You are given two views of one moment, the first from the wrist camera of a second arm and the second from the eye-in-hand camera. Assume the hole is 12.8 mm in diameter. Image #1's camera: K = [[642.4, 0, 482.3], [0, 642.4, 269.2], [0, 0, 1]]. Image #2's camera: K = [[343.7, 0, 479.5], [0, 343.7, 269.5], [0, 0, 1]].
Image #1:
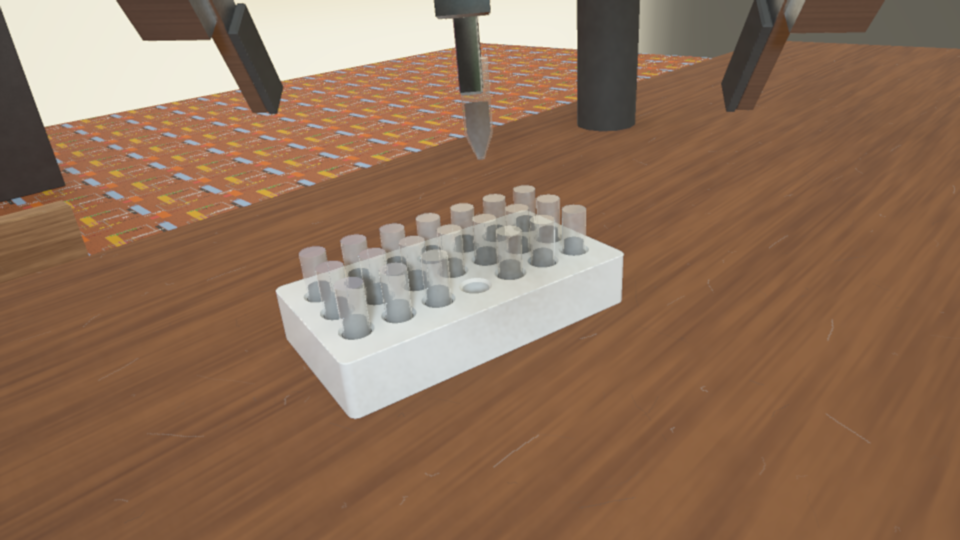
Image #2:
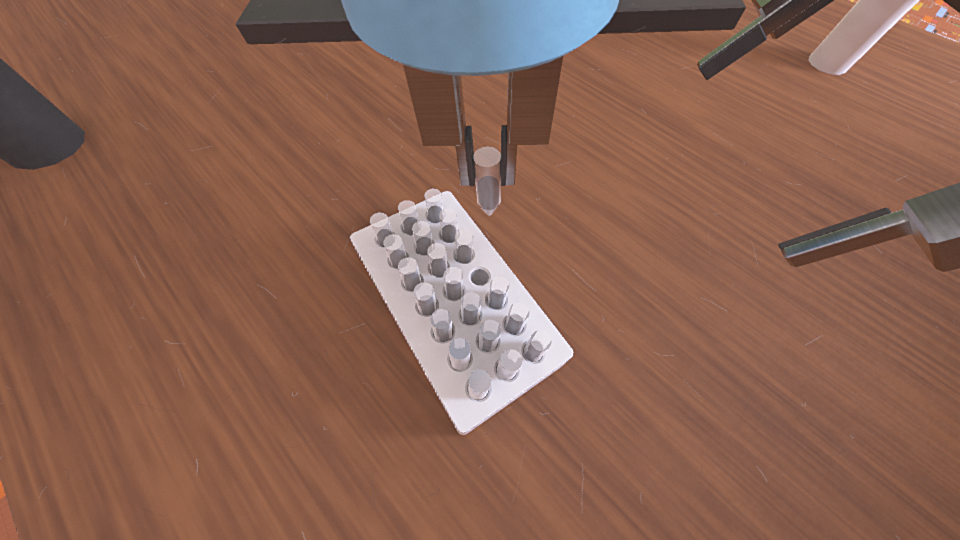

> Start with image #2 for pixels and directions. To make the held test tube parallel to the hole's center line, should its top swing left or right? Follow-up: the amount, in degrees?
5° right
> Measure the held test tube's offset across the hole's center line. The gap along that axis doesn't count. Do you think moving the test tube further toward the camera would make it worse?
No
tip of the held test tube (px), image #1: (481, 158)
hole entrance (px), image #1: (475, 285)
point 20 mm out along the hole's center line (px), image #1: (472, 246)
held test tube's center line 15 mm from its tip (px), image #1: (477, 122)
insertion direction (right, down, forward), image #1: [0.06, 0.89, 0.45]
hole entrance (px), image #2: (479, 276)
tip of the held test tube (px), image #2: (489, 213)
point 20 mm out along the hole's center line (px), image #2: (481, 261)
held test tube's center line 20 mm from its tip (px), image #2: (488, 188)
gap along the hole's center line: 61.6 mm
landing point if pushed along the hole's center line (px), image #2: (483, 268)
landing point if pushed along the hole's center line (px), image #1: (488, 287)
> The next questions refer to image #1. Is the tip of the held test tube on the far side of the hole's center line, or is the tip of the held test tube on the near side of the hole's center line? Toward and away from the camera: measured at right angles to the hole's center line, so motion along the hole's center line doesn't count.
near side
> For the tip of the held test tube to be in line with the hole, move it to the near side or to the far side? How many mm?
2.5 mm to the far side
